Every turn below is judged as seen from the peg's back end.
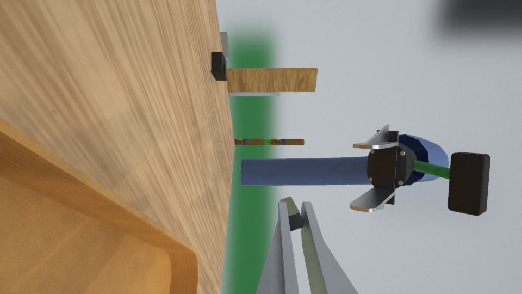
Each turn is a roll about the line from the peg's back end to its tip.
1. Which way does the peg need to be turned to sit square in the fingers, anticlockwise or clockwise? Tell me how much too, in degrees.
Clockwise, 19°

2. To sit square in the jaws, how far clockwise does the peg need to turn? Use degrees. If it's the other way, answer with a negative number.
19
